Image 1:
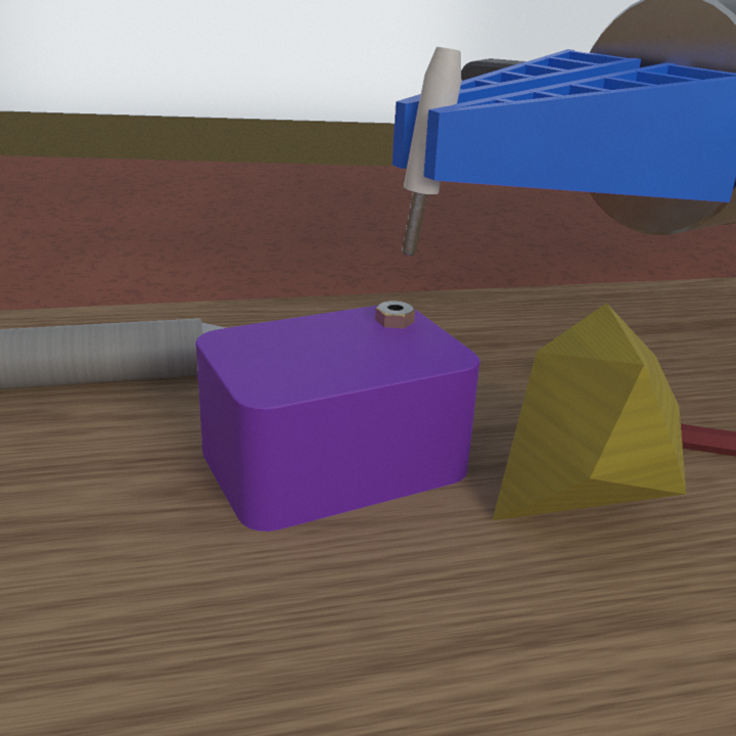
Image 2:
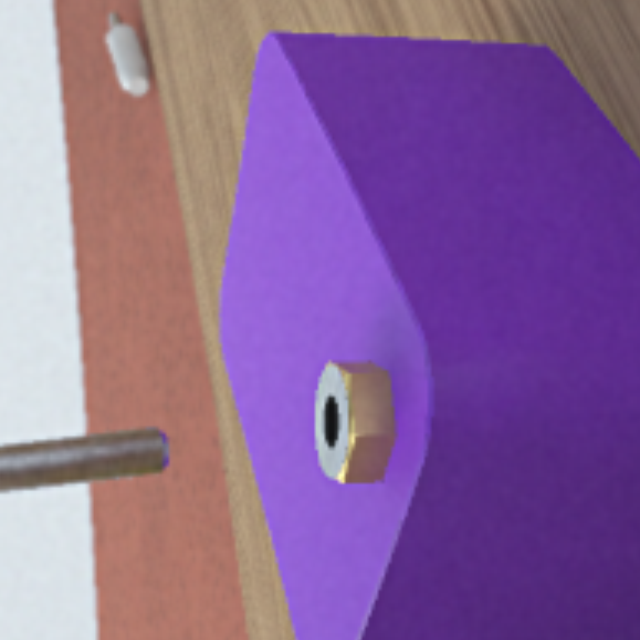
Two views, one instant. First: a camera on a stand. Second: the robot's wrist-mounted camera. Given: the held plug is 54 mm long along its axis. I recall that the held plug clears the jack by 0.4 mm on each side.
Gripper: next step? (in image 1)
Swing the held plug's rear end 7° left and 3° to the near side, pivoting on its tip. Shift the held plug 2.7 mm left and 1.5 mm to the near side. Then push it straight in.
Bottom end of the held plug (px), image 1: (408, 254)
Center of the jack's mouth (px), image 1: (395, 307)
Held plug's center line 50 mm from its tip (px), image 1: (445, 63)
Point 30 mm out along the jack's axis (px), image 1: (401, 203)
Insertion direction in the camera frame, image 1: [-0.04, 0.89, 0.45]
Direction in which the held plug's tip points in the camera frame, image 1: [-0.17, 0.90, 0.40]
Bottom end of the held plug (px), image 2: (164, 449)
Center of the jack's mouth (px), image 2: (331, 421)
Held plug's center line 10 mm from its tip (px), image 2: (48, 463)
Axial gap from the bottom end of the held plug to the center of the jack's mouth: 15.5 mm
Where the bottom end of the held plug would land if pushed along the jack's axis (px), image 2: (339, 445)
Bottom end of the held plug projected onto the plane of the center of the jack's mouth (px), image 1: (405, 306)
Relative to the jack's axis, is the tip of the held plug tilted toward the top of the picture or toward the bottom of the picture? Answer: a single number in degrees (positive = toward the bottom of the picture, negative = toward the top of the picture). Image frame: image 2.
-6
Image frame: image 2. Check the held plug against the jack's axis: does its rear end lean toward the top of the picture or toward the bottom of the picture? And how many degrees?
Down, 6°
